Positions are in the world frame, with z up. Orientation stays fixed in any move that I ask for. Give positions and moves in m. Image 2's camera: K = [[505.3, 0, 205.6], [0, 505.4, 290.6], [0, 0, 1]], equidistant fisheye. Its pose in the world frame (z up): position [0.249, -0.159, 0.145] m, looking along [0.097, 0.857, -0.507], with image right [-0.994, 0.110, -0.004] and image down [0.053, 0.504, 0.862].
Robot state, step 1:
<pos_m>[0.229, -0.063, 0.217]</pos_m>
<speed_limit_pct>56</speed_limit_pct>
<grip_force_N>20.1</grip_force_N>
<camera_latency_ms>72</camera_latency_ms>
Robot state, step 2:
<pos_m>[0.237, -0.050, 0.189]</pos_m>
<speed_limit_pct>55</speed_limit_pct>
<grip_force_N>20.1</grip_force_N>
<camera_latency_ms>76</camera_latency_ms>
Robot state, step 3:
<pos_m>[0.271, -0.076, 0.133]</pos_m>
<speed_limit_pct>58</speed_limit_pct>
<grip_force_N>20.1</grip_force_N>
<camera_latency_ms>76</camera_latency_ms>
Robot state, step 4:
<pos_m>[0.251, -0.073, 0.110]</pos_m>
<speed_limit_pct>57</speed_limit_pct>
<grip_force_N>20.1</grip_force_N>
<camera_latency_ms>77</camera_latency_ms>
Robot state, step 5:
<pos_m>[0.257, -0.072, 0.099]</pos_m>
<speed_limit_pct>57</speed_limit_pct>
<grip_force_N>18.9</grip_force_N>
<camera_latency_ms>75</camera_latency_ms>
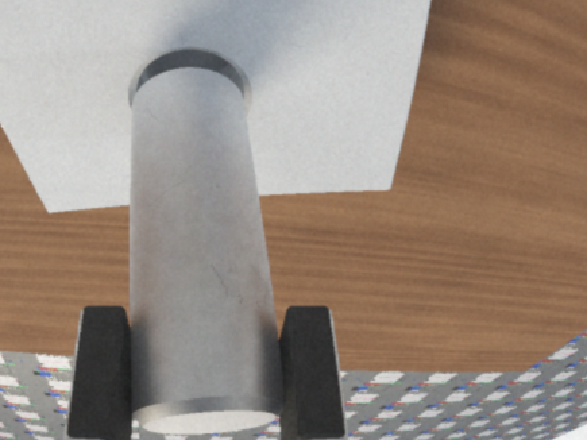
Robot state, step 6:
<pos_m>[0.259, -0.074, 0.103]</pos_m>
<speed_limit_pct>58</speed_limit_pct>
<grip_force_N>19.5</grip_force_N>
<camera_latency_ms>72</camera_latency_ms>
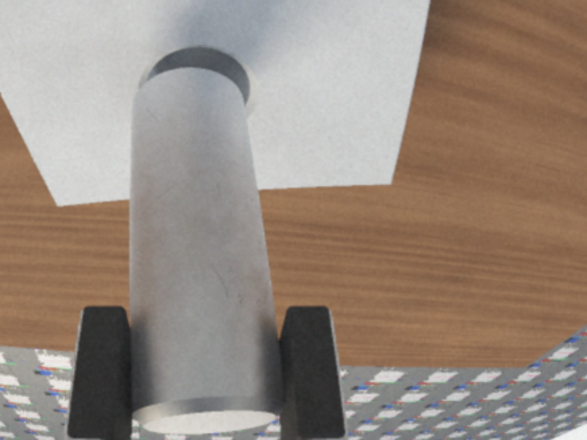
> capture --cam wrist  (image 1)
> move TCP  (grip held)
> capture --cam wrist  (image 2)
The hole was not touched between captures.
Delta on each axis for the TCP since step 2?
[0.022, -0.024, -0.086]

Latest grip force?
19.5 N

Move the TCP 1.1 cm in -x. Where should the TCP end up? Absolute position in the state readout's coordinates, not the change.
[0.248, -0.074, 0.103]
